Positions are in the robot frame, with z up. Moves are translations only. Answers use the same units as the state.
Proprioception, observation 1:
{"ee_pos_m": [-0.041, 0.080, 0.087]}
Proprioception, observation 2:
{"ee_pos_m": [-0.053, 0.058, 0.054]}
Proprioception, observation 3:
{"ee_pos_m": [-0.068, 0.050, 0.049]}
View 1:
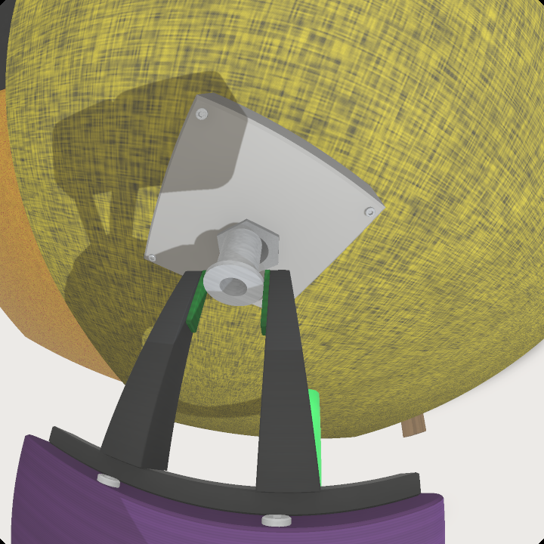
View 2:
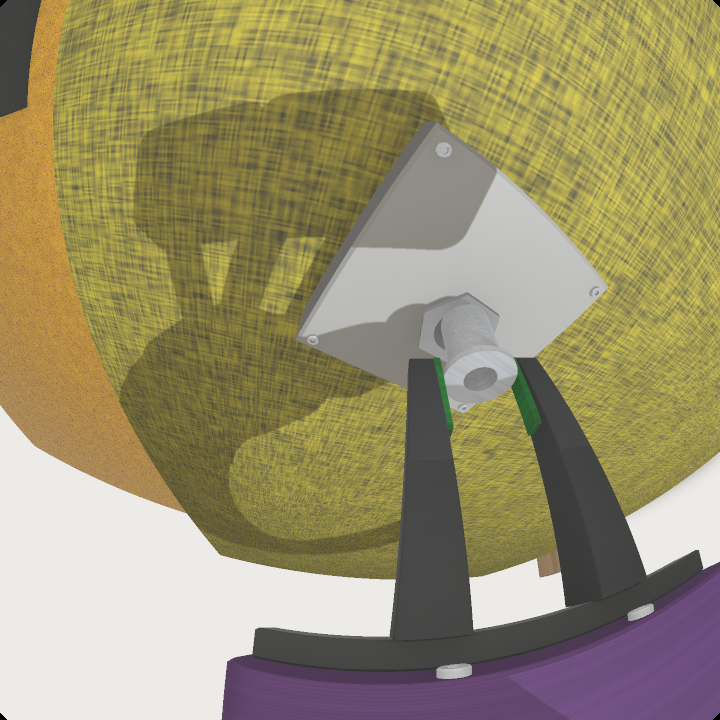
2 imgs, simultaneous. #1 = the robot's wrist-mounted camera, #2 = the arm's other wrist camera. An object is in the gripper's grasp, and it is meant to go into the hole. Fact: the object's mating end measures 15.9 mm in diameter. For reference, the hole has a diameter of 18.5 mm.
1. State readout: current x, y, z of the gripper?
[-0.068, 0.050, 0.049]
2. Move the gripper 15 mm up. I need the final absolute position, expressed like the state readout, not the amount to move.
[-0.068, 0.050, 0.064]
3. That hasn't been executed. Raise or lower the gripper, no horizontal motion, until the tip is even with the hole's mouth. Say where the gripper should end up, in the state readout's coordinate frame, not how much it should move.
[-0.068, 0.050, 0.043]
